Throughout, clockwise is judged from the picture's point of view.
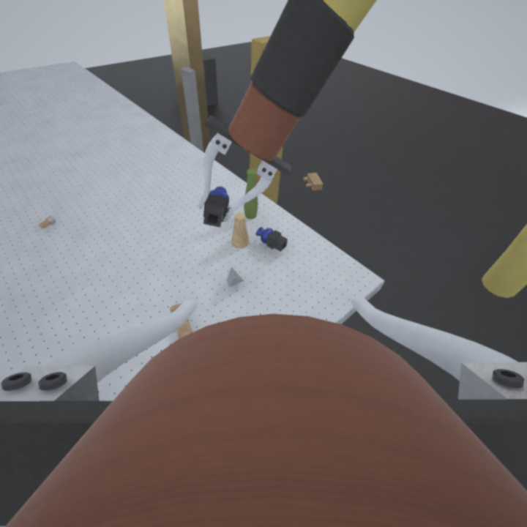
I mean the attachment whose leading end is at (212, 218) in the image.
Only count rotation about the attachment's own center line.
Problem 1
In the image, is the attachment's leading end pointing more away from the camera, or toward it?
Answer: toward

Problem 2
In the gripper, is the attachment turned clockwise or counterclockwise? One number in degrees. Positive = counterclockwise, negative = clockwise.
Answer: 18
